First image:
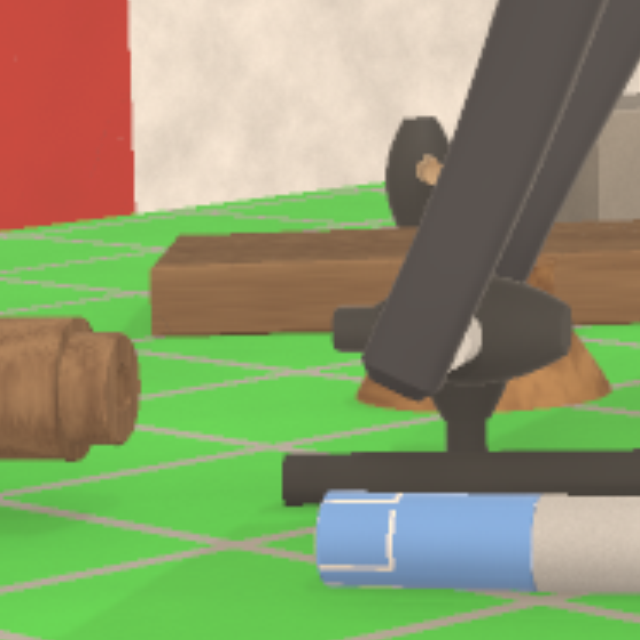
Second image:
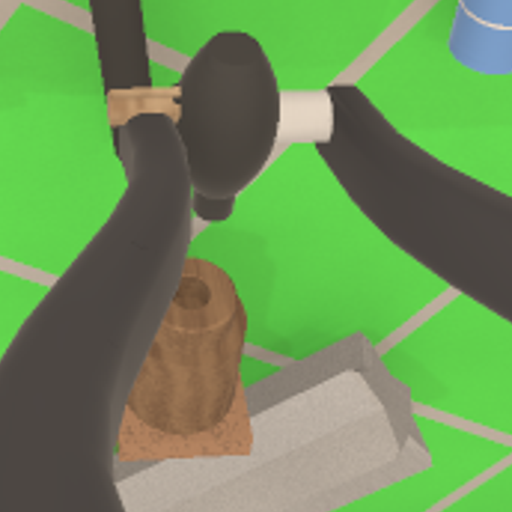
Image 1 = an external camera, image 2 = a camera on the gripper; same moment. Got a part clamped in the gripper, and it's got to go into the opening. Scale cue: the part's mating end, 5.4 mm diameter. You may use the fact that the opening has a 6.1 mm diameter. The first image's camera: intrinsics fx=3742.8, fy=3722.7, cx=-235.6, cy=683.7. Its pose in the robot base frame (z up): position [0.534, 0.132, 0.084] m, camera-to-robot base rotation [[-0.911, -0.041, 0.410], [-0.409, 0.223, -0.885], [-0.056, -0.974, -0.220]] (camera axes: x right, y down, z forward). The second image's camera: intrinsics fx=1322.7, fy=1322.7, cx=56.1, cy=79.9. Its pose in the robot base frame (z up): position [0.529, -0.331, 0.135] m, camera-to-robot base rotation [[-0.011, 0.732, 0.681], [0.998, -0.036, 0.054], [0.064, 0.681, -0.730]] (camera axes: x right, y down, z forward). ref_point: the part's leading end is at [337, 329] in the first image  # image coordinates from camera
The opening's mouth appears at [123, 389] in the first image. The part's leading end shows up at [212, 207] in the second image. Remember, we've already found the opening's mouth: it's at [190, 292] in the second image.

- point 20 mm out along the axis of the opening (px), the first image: [280, 390]
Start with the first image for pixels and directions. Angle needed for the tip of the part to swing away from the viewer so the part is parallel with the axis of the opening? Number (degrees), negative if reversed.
0
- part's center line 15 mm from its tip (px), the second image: [224, 124]
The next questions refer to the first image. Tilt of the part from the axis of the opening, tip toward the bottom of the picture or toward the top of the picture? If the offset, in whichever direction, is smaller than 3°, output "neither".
neither
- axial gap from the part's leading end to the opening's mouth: 27.2 mm
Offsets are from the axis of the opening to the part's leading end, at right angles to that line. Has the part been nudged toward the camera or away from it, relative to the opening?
Toward it
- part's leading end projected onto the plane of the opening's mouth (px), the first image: [121, 329]
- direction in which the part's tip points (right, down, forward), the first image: [-0.91, -0.04, 0.41]
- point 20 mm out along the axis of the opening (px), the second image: [201, 201]
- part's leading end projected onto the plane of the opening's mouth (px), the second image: [195, 333]
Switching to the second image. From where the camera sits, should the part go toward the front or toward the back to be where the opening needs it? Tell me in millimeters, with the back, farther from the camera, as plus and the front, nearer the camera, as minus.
+7.3 mm
